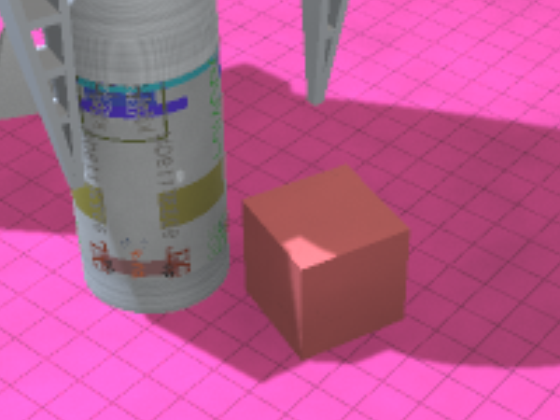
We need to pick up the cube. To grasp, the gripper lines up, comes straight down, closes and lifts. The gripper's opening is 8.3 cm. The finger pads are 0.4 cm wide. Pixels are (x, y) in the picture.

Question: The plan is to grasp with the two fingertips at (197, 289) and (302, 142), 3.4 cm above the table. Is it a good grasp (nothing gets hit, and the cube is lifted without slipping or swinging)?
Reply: No
